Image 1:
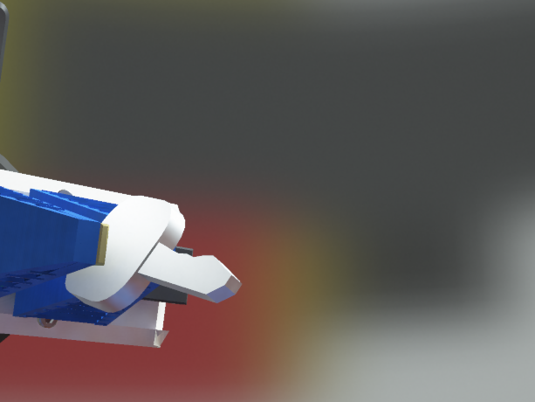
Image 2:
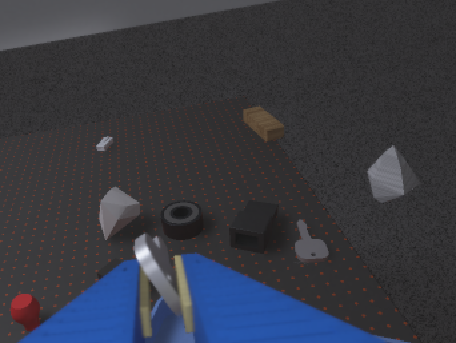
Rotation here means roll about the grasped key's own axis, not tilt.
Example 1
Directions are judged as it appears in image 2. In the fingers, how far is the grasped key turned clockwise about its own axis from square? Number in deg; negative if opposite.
-27
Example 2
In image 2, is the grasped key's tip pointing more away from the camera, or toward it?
Away
